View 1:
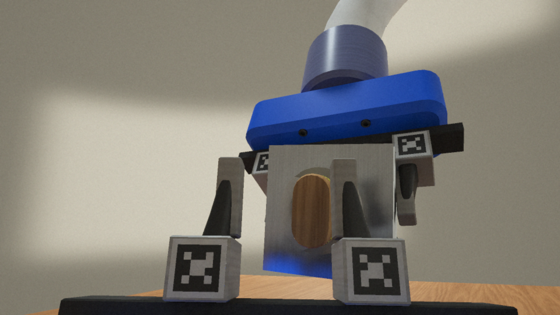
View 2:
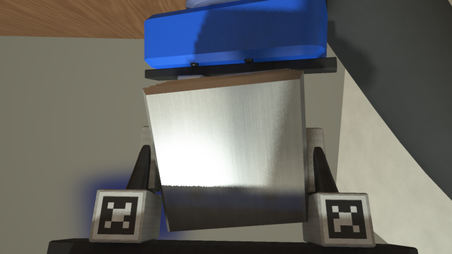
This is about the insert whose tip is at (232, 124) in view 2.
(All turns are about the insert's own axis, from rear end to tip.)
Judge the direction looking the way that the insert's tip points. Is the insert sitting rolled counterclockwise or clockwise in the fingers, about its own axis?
counterclockwise
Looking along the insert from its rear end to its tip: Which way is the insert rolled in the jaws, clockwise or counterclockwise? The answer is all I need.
counterclockwise
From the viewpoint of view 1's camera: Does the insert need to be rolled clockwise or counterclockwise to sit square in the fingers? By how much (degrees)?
counterclockwise, 6°
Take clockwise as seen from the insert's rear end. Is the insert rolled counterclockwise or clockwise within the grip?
counterclockwise
